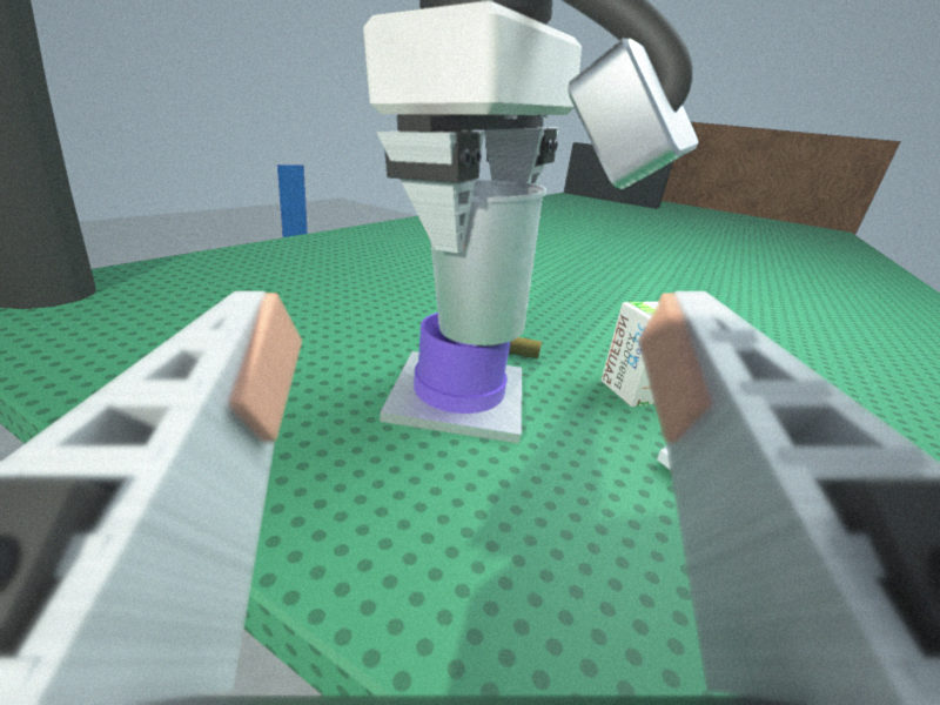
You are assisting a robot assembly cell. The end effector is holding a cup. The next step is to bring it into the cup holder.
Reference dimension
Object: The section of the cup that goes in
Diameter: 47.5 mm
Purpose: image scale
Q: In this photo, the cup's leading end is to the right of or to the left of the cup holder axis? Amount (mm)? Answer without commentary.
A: 9 mm right
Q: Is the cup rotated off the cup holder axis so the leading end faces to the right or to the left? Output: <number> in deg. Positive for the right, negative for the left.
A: 6
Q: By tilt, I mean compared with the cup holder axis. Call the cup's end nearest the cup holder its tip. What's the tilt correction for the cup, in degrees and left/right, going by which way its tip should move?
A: 6° left
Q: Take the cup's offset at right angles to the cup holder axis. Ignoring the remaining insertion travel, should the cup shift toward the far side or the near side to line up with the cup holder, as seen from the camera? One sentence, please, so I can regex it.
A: It should shift toward the far side.
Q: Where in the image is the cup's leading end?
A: [481, 326]
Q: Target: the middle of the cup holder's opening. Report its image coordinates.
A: [466, 327]
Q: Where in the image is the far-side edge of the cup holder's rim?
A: [468, 312]
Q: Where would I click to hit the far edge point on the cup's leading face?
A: [483, 310]
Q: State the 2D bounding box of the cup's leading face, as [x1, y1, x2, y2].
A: [439, 310, 524, 345]
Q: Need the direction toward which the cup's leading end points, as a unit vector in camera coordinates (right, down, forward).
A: [0.00, 0.89, 0.46]
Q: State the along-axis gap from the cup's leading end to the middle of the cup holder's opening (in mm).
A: 7
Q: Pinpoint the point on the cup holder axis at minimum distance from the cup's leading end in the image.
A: [467, 316]
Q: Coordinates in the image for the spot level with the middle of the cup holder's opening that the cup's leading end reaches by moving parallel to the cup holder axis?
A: [480, 337]
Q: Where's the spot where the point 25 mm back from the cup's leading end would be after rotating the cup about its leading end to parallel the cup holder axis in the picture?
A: [487, 283]
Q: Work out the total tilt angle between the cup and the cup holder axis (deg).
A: 6
